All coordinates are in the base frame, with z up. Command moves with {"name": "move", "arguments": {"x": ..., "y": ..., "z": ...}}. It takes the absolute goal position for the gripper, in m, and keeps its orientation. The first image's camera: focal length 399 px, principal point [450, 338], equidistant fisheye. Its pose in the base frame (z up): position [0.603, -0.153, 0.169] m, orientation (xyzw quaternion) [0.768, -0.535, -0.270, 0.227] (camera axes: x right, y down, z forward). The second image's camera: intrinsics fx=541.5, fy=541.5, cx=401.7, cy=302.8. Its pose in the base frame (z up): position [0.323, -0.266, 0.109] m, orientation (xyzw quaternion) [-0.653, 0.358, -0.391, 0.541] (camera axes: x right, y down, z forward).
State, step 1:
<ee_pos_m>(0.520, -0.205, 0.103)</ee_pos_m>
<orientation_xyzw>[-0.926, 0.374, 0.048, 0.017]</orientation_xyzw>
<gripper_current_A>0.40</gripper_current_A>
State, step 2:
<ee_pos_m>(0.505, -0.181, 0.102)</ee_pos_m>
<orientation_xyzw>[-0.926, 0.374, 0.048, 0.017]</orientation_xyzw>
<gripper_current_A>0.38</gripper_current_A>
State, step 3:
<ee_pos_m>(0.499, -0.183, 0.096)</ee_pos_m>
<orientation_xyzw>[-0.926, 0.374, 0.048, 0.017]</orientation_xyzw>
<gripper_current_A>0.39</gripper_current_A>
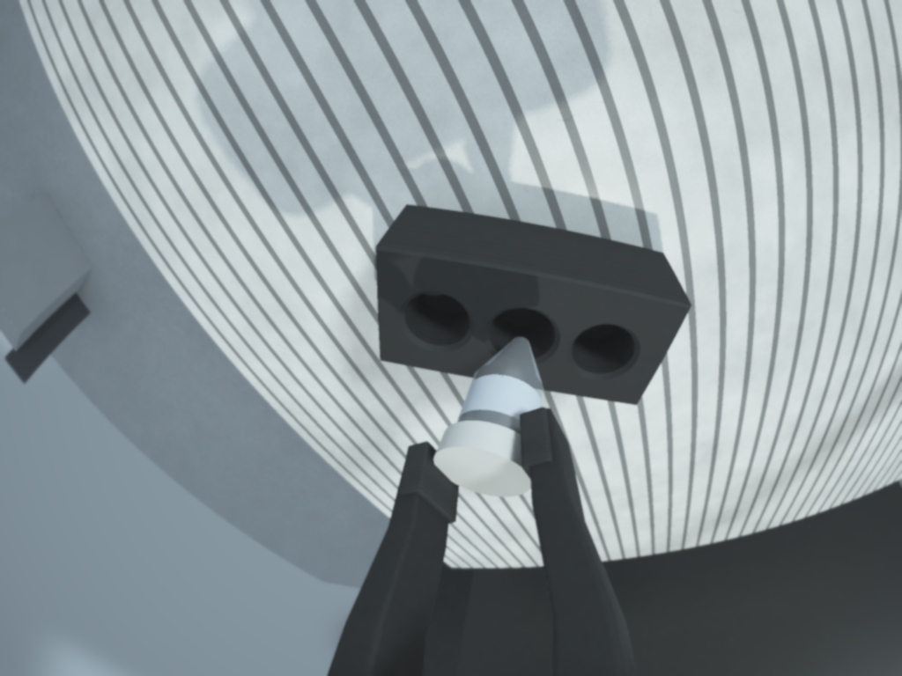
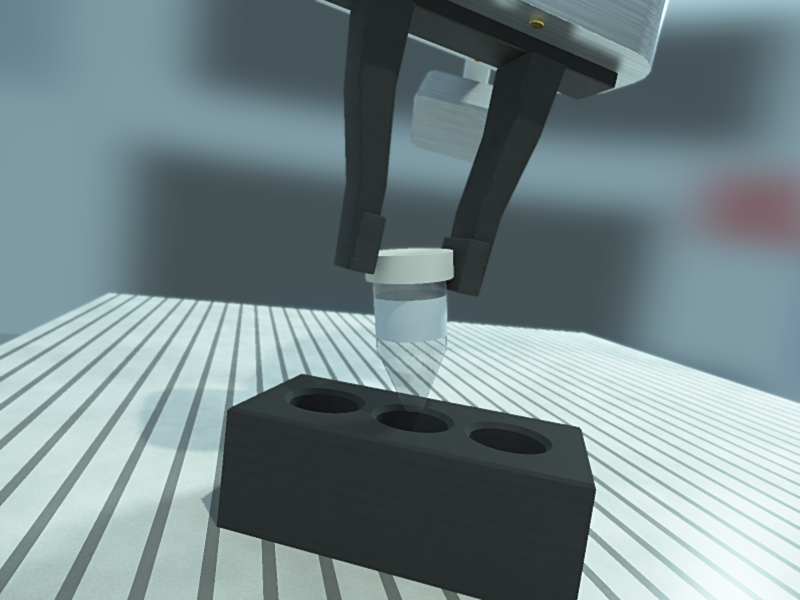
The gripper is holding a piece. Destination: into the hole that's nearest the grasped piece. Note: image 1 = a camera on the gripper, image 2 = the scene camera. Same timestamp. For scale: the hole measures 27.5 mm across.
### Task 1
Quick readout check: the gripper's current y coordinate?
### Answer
-0.183 m
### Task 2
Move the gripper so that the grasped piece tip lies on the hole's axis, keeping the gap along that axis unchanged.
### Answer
{"name": "move", "arguments": {"x": 0.499, "y": -0.183, "z": 0.096}}
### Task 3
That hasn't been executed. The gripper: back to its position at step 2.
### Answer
{"name": "move", "arguments": {"x": 0.505, "y": -0.181, "z": 0.102}}
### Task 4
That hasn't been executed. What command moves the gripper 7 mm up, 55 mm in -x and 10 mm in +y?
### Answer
{"name": "move", "arguments": {"x": 0.444, "y": -0.173, "z": 0.103}}
